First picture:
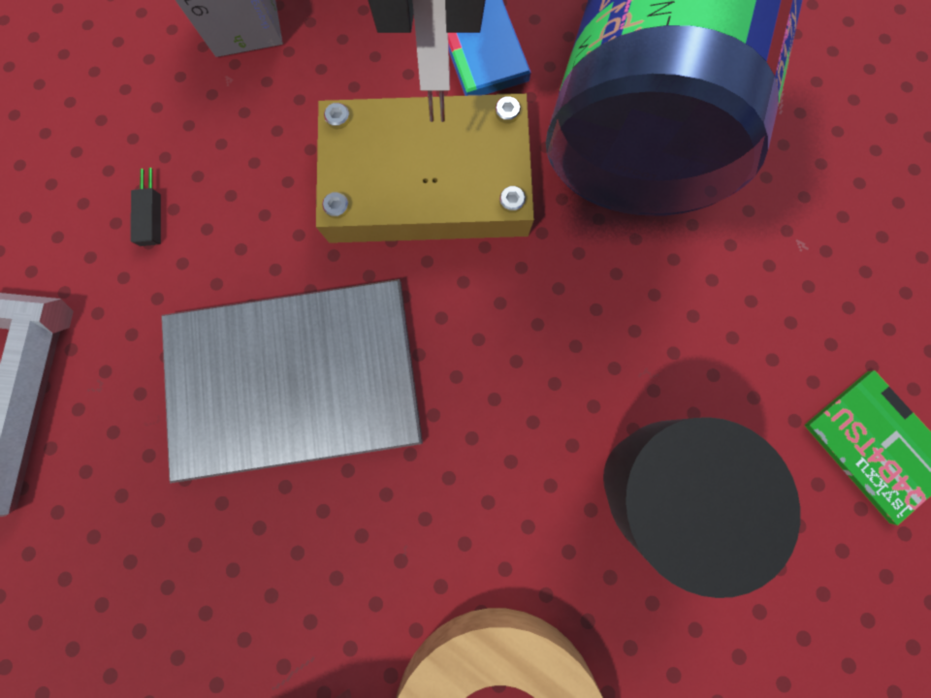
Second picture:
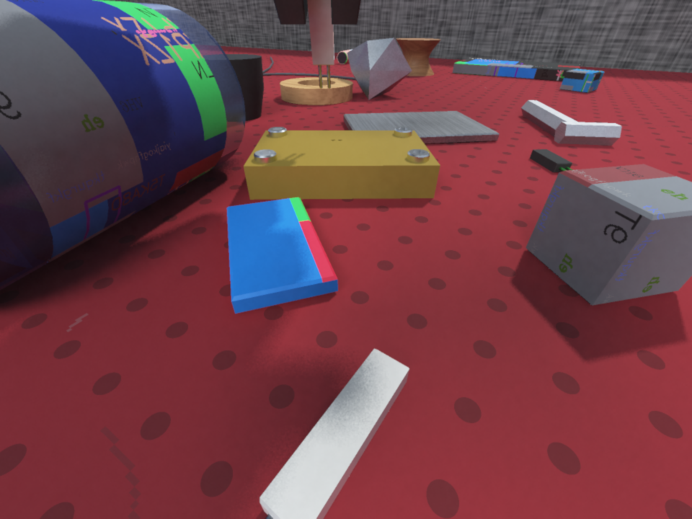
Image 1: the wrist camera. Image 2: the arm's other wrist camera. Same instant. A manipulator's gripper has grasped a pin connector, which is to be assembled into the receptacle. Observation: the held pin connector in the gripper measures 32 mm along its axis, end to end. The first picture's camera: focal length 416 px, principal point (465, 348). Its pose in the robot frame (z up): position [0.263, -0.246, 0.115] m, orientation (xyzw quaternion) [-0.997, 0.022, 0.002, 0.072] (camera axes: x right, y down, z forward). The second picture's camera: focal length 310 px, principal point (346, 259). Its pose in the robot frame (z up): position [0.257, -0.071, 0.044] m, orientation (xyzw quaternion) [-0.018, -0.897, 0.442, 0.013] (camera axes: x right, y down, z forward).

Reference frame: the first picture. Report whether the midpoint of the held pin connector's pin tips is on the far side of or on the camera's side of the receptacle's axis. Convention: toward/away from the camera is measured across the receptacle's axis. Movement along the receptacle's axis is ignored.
far side
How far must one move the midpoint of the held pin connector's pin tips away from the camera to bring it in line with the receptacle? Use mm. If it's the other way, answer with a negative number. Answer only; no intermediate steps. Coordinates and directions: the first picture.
-4.1
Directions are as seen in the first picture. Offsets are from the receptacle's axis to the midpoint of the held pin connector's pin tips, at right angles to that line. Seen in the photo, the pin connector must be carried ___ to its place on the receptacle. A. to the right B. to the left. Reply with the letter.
B
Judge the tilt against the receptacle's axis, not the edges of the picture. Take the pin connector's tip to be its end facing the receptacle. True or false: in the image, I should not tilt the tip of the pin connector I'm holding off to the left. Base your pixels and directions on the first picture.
True
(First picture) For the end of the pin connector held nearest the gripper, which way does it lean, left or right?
right
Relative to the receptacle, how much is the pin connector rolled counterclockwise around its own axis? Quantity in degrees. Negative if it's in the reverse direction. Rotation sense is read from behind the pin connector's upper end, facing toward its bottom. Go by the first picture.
-2
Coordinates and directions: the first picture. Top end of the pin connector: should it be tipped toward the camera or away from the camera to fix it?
toward
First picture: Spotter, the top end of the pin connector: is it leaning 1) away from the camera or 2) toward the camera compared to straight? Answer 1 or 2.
1
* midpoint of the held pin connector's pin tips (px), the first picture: (437, 120)
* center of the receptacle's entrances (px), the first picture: (430, 180)
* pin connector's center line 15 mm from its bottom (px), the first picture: (433, 46)
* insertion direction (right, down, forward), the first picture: [0.01, 0.14, 0.99]
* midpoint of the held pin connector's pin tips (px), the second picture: (325, 87)
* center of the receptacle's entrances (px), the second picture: (336, 140)
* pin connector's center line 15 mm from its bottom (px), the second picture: (322, 32)
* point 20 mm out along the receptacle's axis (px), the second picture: (335, 75)
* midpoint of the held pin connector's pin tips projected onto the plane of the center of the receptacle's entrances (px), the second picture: (326, 144)
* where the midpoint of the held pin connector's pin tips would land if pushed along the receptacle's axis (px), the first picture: (442, 164)
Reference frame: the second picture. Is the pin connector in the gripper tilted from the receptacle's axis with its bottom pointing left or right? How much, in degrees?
1 degree right
